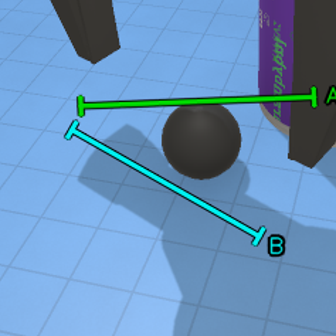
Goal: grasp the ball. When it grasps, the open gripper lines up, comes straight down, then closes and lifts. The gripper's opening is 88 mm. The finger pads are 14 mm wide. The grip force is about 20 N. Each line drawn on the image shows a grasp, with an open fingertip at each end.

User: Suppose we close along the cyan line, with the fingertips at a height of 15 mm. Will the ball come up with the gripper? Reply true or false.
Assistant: false
